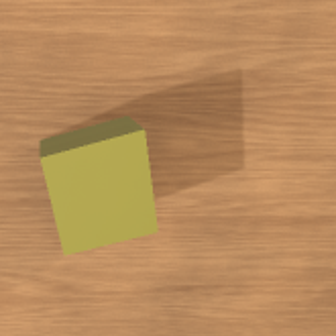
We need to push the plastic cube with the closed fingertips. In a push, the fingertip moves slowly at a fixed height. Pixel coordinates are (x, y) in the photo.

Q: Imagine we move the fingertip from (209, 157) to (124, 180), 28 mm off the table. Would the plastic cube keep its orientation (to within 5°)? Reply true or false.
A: true
